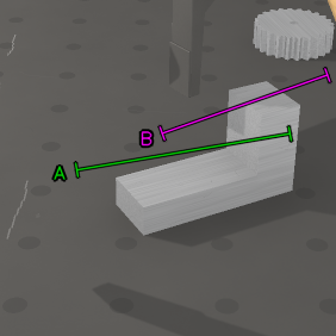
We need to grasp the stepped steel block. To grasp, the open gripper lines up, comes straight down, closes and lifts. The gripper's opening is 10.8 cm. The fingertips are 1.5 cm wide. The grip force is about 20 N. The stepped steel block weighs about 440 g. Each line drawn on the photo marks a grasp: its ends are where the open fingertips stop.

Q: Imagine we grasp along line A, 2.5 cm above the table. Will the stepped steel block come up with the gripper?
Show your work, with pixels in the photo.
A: Open fingertips: (76, 169) and (290, 133)
Way in: clear.
The fingers overlap it by 2.3 cm from their tips.
Width at the pads: 2.2 cm
Once gripped, the pads press on it head-on.
Weight: about 440 g
Center of mass: (226, 163), 2.0 cm horizontally from the middle of where it's gripped
The pads can hold that.
Answer: Yes
